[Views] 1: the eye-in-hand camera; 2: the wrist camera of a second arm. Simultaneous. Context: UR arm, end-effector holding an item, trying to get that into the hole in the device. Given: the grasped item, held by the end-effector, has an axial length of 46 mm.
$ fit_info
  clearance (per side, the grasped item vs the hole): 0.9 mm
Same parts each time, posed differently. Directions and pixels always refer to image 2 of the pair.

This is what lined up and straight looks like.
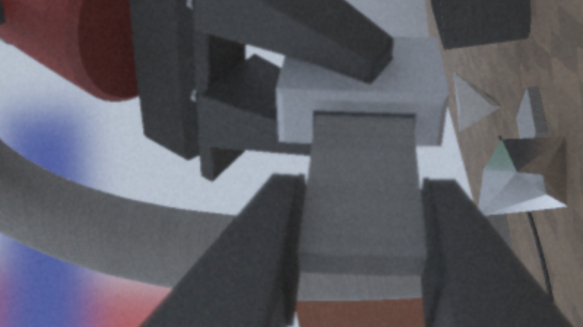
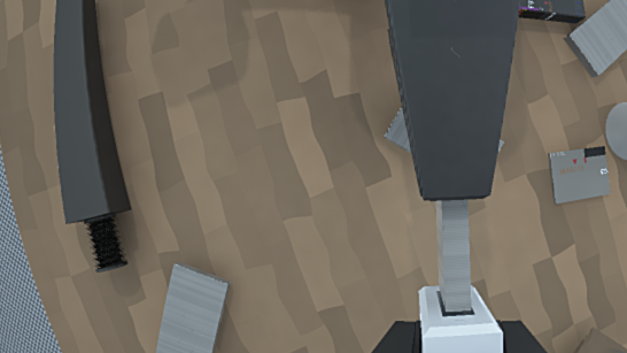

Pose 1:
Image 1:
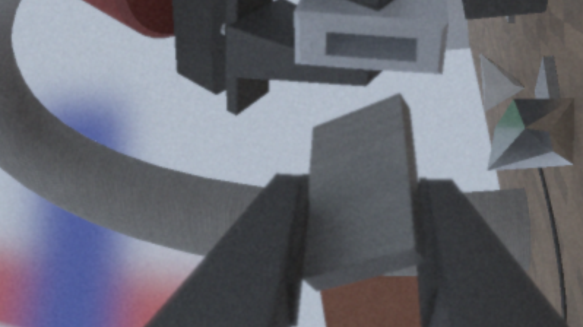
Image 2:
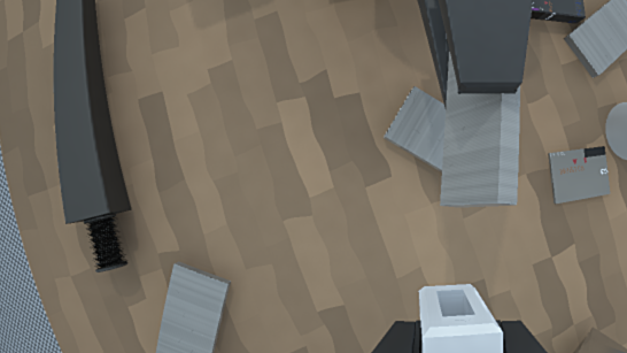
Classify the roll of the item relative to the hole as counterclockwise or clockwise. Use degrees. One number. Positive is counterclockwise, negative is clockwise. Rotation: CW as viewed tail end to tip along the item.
+29
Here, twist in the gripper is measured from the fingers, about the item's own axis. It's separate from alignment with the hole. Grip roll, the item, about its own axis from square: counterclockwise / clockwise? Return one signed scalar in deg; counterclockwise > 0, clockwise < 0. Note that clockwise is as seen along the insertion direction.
+30
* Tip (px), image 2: (475, 205)
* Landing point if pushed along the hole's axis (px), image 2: (478, 300)

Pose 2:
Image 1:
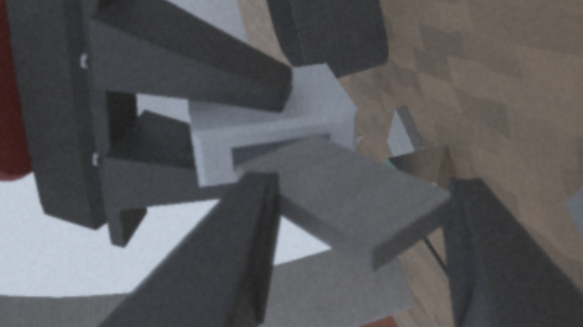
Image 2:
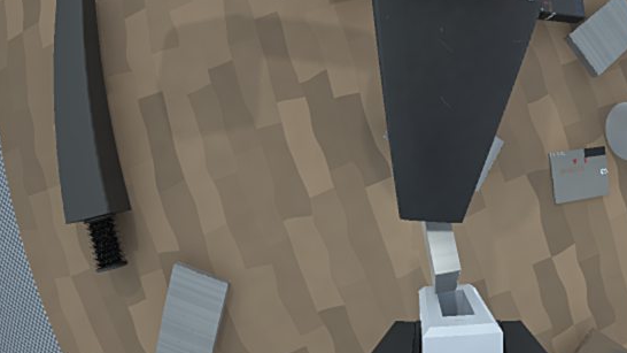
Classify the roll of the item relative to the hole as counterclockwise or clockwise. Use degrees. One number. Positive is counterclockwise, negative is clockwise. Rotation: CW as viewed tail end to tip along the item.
0
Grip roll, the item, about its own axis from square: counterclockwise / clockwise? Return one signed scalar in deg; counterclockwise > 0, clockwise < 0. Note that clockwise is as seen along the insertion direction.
+7
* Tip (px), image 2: (446, 283)
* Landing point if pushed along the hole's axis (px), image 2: (447, 304)
